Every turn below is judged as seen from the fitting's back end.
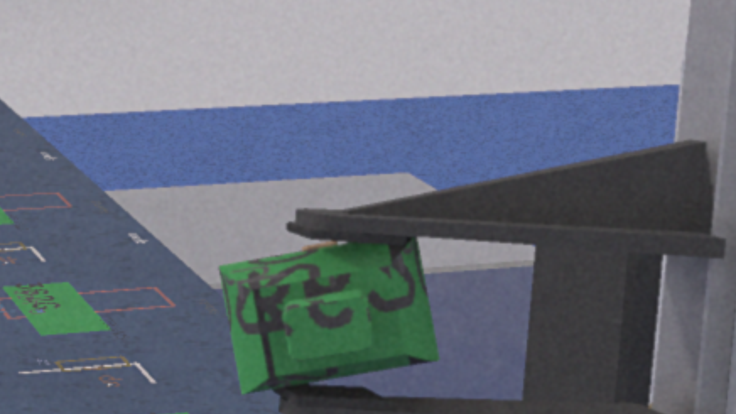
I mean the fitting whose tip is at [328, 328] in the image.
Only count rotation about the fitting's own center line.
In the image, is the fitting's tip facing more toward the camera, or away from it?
Toward
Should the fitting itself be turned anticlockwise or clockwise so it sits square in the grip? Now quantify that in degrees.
15° anticlockwise
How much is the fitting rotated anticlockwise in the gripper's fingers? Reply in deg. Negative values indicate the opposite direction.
-15
